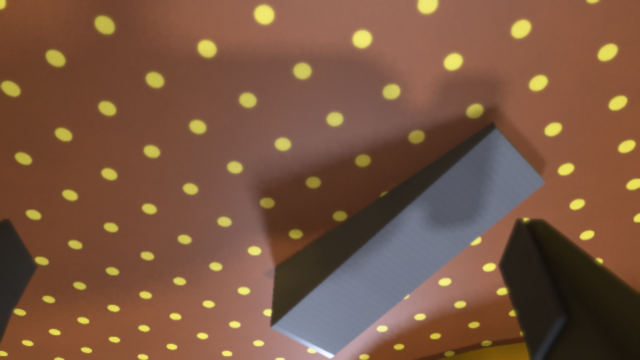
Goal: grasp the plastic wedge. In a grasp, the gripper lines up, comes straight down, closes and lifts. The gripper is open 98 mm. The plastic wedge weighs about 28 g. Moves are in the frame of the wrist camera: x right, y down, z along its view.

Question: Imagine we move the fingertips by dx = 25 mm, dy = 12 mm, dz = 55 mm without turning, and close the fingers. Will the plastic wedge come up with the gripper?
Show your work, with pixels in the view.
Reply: Open fingertips: (209, 257) and (517, 257)
Their height above the table: 7 mm
Way in: clear.
The fingers overlap it by 14 mm from their tips.
Width at the pads: 43 mm
Once gripped, the pads press on it about 5° from head-on.
Weight: about 28 g
Center of mass: (372, 261), 2 mm horizontally from the middle of where it's gripped
The pads can hold that.
Answer: Yes.
